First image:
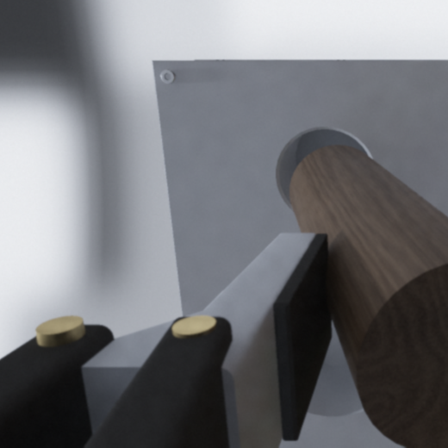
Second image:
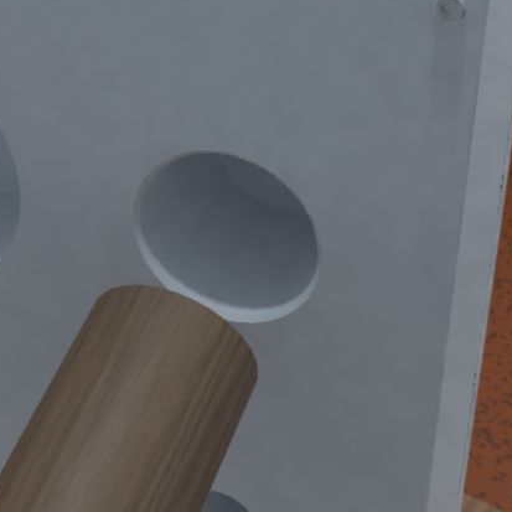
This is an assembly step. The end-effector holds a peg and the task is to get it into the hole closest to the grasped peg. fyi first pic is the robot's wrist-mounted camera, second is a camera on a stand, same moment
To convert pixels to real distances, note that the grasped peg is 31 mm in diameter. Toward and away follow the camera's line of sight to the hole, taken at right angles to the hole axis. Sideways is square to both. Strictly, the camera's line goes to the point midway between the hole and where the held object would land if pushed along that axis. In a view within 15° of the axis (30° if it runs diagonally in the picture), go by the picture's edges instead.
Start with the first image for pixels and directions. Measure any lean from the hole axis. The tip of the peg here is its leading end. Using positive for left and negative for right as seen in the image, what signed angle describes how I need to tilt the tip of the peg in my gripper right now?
-14.5°

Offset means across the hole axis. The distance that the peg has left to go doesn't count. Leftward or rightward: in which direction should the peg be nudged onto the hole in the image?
Leftward

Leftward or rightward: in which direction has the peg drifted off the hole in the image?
Rightward

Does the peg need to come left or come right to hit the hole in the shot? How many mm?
Left, 6.4 mm
